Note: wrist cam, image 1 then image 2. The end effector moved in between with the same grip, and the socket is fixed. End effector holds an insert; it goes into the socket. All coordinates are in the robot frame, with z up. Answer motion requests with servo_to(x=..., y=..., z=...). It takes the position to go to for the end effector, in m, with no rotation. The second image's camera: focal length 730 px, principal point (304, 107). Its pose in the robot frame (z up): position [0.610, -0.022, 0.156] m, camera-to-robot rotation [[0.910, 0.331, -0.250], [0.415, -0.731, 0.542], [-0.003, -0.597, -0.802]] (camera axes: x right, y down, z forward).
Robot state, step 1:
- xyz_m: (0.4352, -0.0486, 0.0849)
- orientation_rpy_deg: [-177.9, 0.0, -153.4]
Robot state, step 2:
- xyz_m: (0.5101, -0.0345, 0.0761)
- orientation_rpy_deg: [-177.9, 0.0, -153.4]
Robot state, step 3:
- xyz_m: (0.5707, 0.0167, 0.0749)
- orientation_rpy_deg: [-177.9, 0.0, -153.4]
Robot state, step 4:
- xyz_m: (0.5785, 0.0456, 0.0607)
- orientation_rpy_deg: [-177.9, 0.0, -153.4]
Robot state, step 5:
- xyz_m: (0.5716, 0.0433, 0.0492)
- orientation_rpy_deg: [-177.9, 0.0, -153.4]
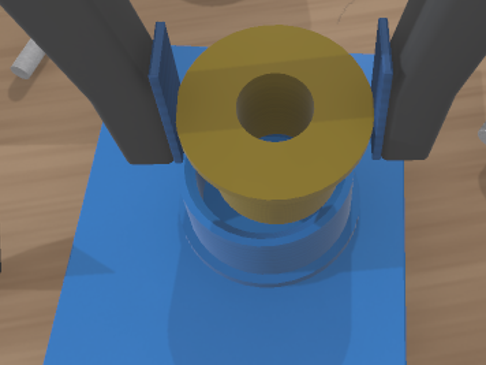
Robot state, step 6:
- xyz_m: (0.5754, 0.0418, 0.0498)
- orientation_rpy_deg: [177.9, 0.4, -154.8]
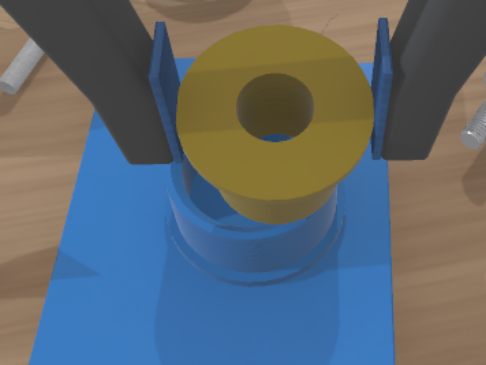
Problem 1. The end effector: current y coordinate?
0.0418 m

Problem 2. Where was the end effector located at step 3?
(0.5707, 0.0167, 0.0749)

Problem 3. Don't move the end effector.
servo_to(x=0.5754, y=0.0418, z=0.0498)
